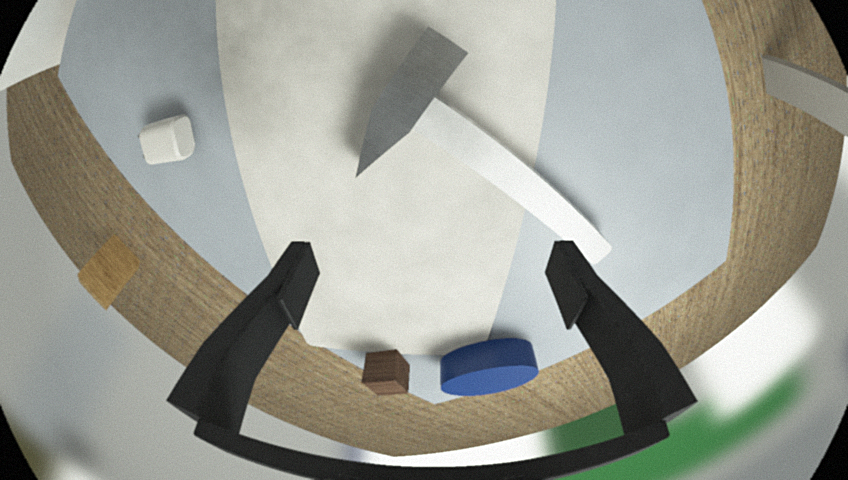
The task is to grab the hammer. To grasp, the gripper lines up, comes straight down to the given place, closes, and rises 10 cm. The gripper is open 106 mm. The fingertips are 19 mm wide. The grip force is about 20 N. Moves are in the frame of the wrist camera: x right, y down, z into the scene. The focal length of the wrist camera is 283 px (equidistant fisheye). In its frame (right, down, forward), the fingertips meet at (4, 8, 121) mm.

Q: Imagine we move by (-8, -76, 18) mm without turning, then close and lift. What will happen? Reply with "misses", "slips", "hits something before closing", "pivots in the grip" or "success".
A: success

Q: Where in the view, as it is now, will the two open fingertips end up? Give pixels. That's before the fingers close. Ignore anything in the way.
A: (320, 118) and (513, 114)

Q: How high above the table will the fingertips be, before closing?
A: 17 mm

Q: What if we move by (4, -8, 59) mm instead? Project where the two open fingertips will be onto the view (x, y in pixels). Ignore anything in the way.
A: (354, 239) and (516, 238)

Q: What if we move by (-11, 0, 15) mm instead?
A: (307, 255) and (517, 255)

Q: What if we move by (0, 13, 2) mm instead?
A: (318, 284) and (545, 284)

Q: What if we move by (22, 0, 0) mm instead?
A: (362, 258) and (588, 255)

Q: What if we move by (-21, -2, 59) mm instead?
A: (319, 249) and (479, 249)

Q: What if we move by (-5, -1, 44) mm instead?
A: (334, 250) and (509, 250)

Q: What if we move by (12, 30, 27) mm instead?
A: (357, 309) and (545, 306)

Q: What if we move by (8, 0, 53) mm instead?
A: (359, 252) and (525, 251)
